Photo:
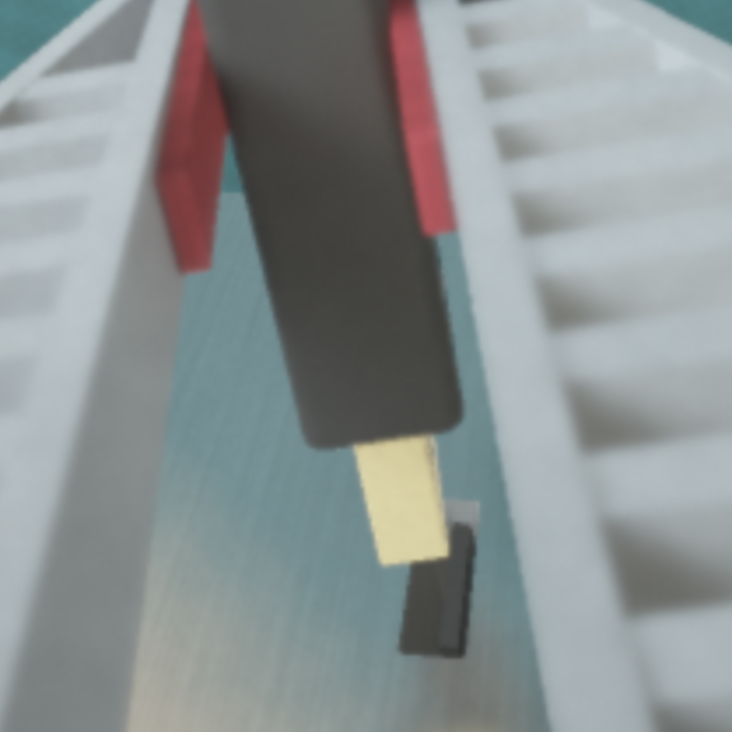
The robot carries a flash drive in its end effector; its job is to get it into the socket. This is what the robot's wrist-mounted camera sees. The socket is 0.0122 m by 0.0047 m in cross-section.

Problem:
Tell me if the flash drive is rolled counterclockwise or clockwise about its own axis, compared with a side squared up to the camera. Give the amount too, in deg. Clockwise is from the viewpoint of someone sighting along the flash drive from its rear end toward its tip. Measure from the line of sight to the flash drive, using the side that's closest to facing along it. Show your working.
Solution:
Across its tip, its midline runs from (376, 492) to (440, 483)
Square to the camera, that would run from (376, 495) to (439, 480)
So it's rolled about 6° clockwise
So: clockwise, 6°
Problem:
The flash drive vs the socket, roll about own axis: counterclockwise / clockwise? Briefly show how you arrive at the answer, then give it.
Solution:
Across its tip, its midline runs from (376, 492) to (440, 483)
Matched to the socket, that would run from (377, 486) to (440, 489)
So it's rolled about 13° counterclockwise
So: counterclockwise
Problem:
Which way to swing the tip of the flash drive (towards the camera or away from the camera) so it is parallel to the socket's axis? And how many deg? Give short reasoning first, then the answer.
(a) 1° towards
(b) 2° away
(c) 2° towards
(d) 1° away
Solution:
If it were straight, the flash drive would be seen about 42° from end-on
It's seen about 44° from end-on
Its rear end leans 44 - 42 = 2° away from the camera, so its tip points towards the camera
So: b
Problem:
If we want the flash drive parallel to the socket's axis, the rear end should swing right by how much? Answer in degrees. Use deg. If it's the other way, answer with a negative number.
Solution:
-1
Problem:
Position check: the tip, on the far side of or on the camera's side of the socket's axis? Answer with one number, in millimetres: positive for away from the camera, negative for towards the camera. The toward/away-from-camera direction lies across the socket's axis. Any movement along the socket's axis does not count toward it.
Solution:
-0.2
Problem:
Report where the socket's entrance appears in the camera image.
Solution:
(441, 573)
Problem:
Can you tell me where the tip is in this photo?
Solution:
(408, 487)
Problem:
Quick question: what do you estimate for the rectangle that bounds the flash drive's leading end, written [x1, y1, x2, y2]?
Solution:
[372, 417, 449, 568]
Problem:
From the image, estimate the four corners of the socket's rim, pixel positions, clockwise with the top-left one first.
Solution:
(420, 498), (480, 500), (465, 659), (396, 653)
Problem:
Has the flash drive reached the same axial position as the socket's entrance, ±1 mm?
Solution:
no
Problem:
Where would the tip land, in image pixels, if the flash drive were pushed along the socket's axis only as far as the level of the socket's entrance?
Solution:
(429, 578)
